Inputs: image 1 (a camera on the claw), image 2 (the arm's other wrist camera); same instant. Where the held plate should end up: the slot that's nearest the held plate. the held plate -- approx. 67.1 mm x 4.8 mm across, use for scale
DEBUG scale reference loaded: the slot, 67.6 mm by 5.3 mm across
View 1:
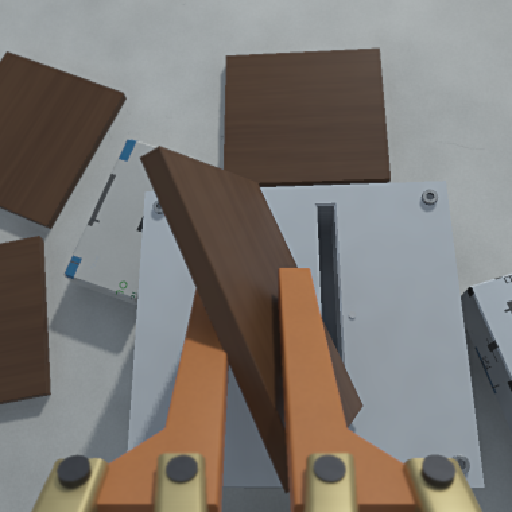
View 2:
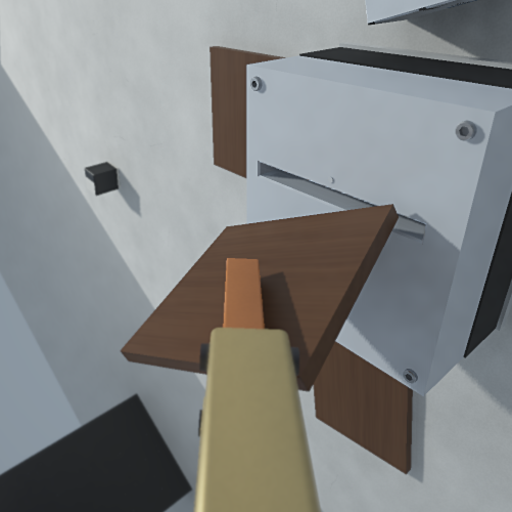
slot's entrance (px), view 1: (330, 315)
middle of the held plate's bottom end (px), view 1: (300, 293)
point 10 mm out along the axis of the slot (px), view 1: (331, 306)
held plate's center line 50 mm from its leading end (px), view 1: (241, 305)
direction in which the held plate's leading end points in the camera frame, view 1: [0.32, 0.07, 0.95]
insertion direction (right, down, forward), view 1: [0.09, 0.37, 0.92]
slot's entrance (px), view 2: (329, 196)
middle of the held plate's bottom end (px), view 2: (301, 222)
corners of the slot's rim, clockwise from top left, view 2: (258, 162), (424, 224), (421, 241), (258, 175)
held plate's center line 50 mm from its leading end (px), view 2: (223, 331)
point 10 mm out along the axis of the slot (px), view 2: (309, 205)
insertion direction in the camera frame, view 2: [0.75, -0.33, 0.57]
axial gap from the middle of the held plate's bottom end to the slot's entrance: 8 mm
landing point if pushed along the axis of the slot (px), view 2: (317, 214)
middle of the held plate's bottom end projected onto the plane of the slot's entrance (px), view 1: (301, 300)
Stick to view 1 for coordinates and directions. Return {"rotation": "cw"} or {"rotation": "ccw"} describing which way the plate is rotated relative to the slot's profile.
{"rotation": "ccw"}
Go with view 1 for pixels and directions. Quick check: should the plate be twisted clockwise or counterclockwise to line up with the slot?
clockwise
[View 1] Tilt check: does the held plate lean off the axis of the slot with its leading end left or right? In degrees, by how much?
right, 14°
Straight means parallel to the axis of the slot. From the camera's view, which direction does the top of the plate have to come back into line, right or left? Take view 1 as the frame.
Right
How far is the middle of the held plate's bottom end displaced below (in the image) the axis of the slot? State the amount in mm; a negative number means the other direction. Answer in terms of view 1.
-4
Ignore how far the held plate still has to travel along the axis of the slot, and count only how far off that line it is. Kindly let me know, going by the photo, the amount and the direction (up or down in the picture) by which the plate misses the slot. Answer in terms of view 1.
Up, 4 mm
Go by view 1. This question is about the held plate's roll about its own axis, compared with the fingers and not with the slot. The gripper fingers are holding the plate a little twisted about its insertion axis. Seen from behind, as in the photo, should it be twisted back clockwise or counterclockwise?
Clockwise
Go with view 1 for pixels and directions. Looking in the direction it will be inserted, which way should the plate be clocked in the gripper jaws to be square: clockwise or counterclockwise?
Clockwise
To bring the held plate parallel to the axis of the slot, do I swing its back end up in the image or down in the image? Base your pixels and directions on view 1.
up
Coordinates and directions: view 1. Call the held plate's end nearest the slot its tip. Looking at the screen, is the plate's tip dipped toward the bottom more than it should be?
No
